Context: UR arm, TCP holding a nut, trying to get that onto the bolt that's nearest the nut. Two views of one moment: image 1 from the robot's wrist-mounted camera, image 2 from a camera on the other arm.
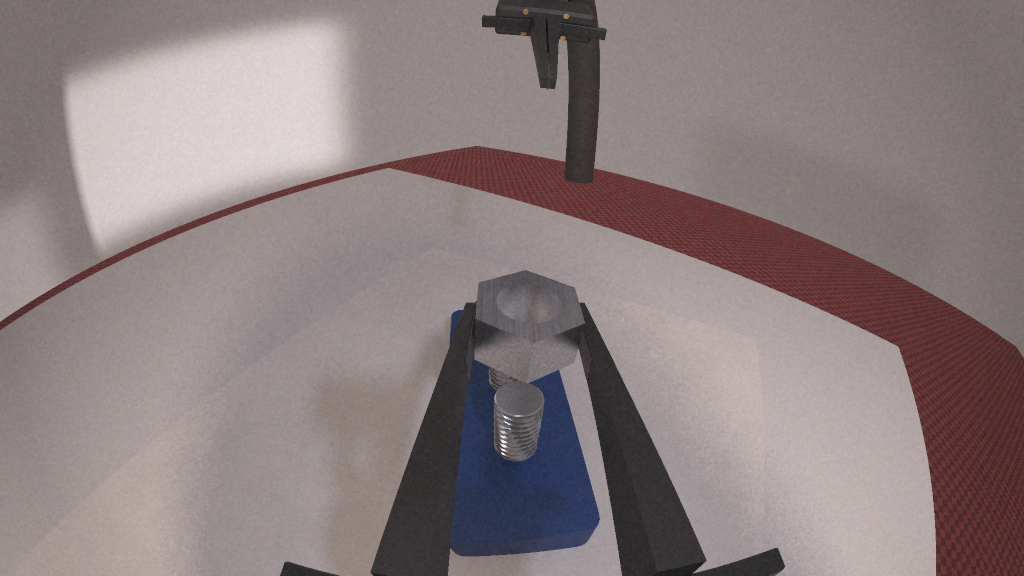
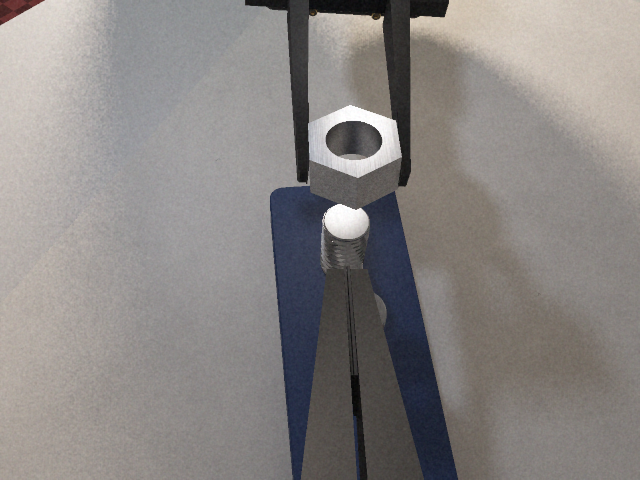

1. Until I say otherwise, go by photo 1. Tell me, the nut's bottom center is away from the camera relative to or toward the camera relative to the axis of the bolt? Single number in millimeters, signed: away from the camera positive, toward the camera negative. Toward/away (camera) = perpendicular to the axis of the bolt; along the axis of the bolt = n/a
-1.4
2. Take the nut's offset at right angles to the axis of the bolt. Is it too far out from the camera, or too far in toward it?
Too far in toward the camera, 1.4 mm.
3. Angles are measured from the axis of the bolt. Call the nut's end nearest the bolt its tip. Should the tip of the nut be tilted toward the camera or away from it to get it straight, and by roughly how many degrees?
Toward the camera, 4°
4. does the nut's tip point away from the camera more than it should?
yes
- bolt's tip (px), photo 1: (519, 397)
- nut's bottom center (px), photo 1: (523, 342)
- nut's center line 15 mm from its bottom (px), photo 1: (527, 313)
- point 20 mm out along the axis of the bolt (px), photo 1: (521, 366)
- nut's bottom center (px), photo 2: (352, 173)
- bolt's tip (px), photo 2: (346, 221)
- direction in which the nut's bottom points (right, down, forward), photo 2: [0.00, 0.61, 0.79]
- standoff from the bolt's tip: 34.8 mm
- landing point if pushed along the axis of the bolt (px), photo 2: (346, 218)
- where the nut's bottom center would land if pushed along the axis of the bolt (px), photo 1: (519, 399)
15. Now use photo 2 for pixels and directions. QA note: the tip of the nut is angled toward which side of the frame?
Right
